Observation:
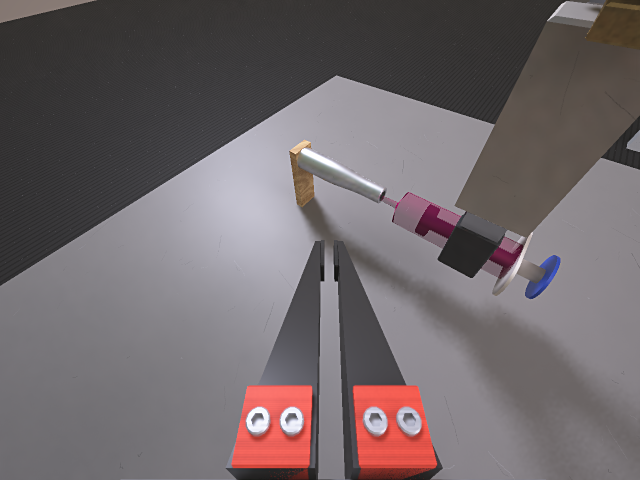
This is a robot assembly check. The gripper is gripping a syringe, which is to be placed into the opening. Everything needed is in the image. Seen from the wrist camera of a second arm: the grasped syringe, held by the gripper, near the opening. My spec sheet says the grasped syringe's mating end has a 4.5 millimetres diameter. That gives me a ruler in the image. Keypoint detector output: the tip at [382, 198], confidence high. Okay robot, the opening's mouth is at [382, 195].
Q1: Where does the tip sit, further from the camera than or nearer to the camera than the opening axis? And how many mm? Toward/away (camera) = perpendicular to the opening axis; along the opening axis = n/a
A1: Unclear from this view: probably between 3.0 mm nearer and 7.0 mm further. A closer look or another angle would help.
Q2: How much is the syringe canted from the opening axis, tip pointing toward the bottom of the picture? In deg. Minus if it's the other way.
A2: 0
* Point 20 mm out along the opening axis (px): [409, 208]
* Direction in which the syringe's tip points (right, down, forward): [-0.79, -0.48, 0.38]
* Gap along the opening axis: 0.7 mm
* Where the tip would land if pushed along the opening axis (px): [381, 197]
